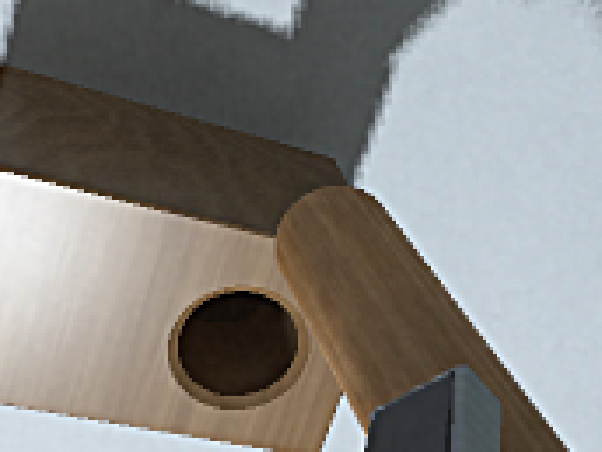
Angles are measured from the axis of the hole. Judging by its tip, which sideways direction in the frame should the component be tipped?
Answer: Right

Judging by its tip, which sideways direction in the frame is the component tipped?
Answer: Left

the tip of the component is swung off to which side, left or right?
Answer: left

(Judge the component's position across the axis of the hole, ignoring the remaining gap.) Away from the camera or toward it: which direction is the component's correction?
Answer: Away from the camera.

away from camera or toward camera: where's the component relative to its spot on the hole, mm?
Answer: toward camera, 16.6 mm

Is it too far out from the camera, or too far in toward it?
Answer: Too far in toward the camera, 16.6 mm.

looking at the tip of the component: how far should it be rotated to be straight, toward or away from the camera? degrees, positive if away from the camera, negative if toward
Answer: +3°

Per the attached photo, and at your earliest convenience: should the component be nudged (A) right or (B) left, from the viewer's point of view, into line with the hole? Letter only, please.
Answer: B

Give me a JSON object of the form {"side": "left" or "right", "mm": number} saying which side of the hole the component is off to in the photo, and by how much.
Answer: {"side": "right", "mm": 23.5}
